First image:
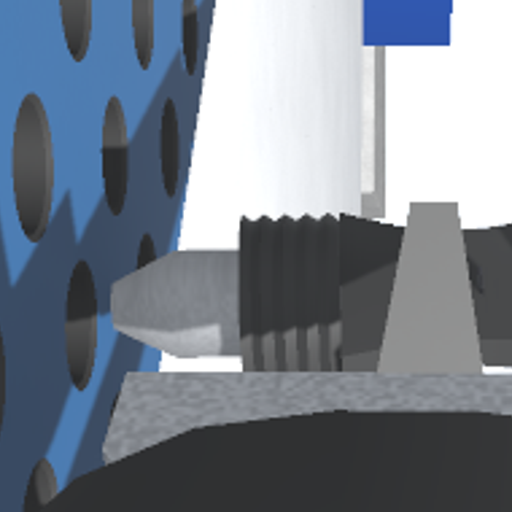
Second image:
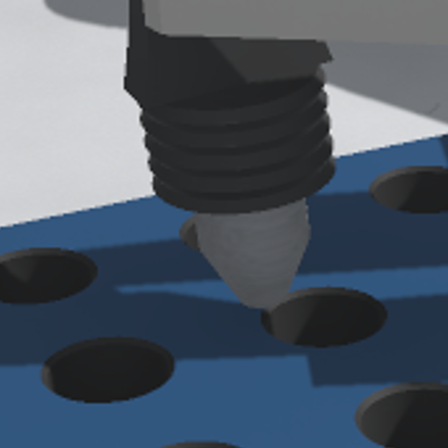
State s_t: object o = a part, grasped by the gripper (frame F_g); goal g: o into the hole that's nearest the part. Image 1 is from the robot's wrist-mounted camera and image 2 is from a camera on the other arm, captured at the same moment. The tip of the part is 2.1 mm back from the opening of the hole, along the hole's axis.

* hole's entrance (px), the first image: [82, 325]
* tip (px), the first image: [114, 305]
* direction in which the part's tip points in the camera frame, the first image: [-1.00, 0.03, -0.05]
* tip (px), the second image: [263, 296]
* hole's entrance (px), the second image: [324, 316]
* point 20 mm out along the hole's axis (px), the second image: [313, 141]
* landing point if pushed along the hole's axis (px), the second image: [264, 313]
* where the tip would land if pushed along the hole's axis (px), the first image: [95, 305]

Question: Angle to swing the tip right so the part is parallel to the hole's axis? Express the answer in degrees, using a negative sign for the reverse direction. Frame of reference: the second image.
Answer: -4

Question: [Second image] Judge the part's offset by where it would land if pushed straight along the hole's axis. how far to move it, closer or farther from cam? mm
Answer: closer, 1.2 mm

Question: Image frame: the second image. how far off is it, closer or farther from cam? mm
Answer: farther, 1.2 mm
